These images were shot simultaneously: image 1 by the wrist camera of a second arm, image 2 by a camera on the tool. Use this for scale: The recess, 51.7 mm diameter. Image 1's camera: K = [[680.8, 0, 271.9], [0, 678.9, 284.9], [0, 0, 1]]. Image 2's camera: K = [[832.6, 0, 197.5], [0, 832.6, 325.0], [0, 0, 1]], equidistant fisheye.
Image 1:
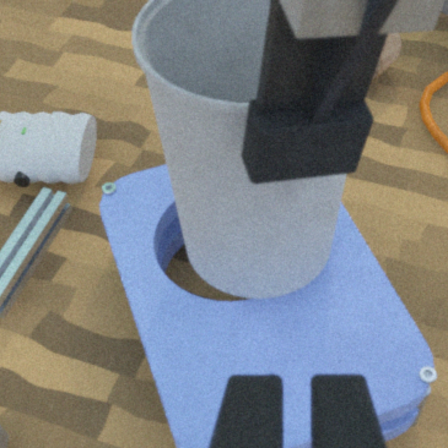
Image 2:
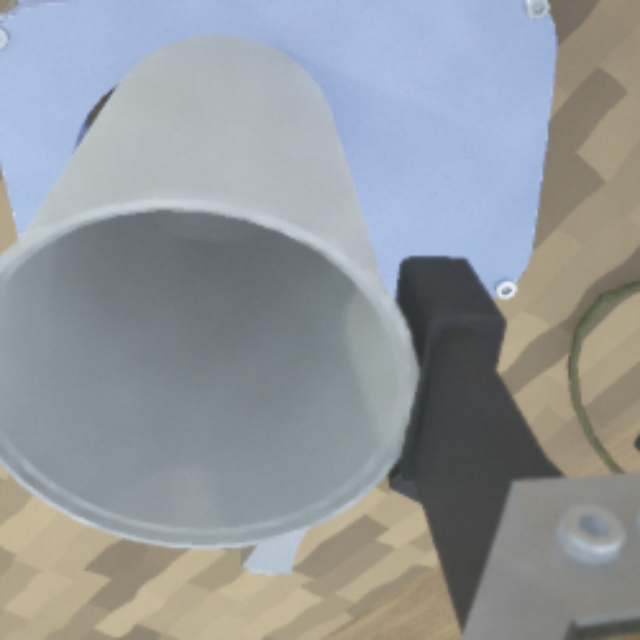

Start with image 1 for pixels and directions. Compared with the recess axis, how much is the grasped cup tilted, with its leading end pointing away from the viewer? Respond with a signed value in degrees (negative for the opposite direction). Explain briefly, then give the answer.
If it were straight, the grasped cup would be seen about 39° from end-on
It's seen about 41° from end-on
Its back end leans 41 - 39 = 2° away from the viewer, so its leading end points toward the viewer
=> -2
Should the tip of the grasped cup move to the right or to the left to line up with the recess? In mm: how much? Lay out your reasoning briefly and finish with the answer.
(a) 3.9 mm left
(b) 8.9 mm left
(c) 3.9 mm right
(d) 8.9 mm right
Leading end at (258, 240), recess at (231, 236)
Gap along the axis ≈ 1.2 mm
Pushed straight in, it lands at (258, 242)
Its miss has a component of 27.0 px to the right
Scale that way ≈ 3.02 px/mm
Offset = 27.0 / 3.02 = 8.9 mm
=> b
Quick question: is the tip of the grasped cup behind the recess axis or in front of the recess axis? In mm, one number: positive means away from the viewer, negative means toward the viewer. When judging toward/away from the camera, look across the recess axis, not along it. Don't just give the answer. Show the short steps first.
Image 1: leading end at (258, 240), recess at (231, 236)
Image 2: leading end at (218, 145), recess at (194, 177)
Let g be the gap along the axis, d the offset away from image 1's camera, and s the offset to the right in image 1
s ≈ 8.9 mm
In image 1 it looks -1.8 mm out along the axis: 0.63 g + 0.77 d - 0.02 s = -1.8
In image 2 it looks 4.3 mm across the axis (right is positive): -0.99 d + 0.13 s = 4.3
Solving: g = 1.3 mm, d = -3.2 mm
=> -3.2
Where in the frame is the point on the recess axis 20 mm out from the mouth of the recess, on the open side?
(228, 195)
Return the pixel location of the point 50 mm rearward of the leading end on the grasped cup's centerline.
(257, 118)
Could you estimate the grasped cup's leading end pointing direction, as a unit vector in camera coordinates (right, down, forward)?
[-0.01, 0.61, 0.79]
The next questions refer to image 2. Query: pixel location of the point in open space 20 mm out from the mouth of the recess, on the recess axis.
(190, 227)
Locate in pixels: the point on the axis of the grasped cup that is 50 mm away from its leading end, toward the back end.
(199, 286)
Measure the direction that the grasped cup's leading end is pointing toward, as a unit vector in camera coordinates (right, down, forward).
[0.08, -0.61, 0.79]
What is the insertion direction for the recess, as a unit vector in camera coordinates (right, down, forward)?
[0.04, -0.63, 0.78]
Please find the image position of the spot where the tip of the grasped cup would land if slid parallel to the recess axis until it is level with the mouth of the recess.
(219, 143)
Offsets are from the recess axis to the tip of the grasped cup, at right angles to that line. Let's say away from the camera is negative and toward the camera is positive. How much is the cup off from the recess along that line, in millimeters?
+8.3 mm
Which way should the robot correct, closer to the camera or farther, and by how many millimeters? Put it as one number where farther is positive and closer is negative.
+8.3 mm
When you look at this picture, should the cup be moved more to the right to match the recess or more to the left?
left
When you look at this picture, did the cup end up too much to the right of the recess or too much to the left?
right
